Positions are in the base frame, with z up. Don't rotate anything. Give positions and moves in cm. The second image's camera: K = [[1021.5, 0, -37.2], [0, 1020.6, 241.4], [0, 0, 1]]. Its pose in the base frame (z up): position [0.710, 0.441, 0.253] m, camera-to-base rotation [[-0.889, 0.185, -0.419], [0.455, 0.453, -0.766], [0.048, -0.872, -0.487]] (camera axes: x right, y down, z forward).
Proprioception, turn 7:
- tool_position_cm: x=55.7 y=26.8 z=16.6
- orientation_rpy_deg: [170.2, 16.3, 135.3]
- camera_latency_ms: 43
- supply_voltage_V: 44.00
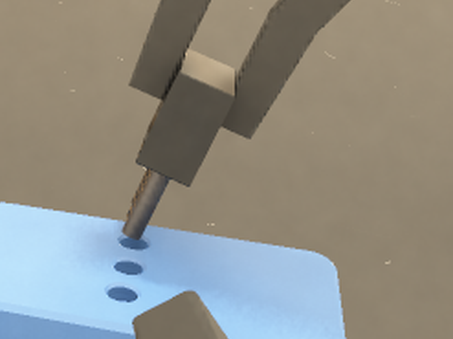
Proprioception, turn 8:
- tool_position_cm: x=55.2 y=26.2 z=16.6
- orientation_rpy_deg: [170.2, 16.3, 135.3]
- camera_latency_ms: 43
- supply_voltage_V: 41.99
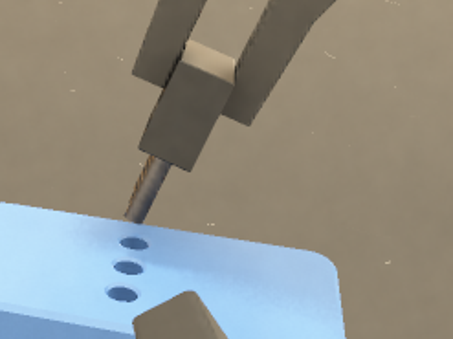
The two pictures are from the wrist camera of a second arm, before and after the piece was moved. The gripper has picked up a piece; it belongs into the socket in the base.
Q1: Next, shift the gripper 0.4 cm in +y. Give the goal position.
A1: x=55.2 y=26.6 z=16.6
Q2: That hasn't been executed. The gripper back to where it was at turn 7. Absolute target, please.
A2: x=55.7 y=26.8 z=16.6
